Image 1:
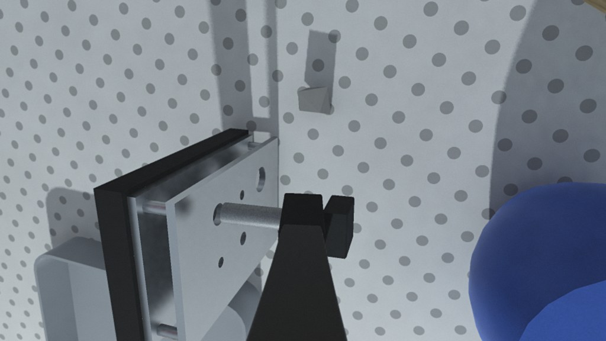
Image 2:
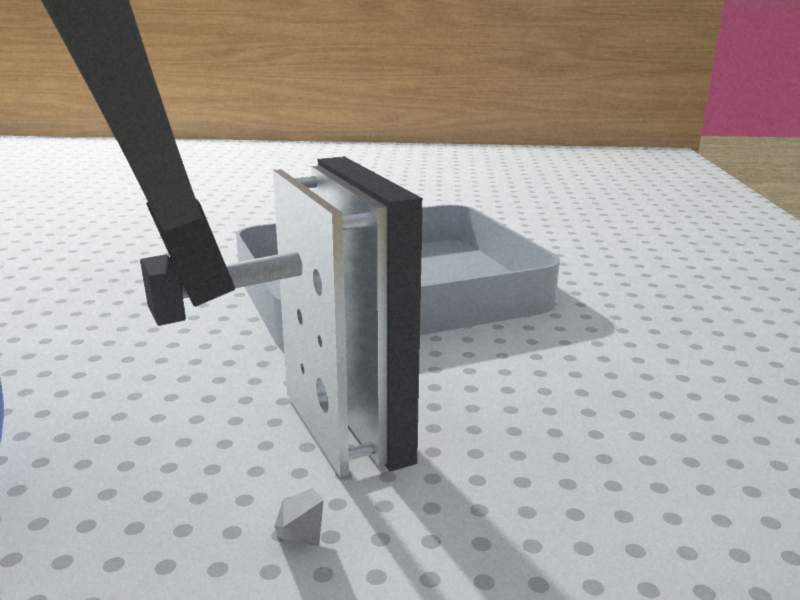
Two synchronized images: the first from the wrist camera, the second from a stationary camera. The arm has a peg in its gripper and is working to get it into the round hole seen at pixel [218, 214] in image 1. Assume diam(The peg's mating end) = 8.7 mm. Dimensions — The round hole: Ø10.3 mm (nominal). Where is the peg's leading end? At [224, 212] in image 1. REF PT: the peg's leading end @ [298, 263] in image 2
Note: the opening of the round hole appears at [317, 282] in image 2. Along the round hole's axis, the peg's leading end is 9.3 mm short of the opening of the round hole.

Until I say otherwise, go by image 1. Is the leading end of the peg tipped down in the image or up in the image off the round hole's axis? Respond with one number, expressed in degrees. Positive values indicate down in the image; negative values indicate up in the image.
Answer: 2
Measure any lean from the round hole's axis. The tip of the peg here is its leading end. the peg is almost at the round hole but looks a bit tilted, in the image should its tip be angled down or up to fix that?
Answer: its tip should be angled up.
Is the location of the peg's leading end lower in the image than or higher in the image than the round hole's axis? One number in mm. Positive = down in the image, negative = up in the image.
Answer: -1.1
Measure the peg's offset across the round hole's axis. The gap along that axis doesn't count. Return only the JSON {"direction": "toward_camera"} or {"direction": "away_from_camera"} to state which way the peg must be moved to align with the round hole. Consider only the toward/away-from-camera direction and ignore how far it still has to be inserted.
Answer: {"direction": "away_from_camera"}
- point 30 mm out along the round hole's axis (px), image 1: [281, 224]
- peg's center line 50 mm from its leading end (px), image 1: [346, 226]
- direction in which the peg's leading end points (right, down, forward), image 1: [-0.96, -0.07, 0.25]
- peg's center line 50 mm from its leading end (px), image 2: [153, 291]
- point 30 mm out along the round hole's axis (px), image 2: [238, 295]
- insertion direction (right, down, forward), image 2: [0.90, -0.17, 0.40]
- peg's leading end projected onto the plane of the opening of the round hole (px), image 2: [322, 259]
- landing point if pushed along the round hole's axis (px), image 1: [204, 209]
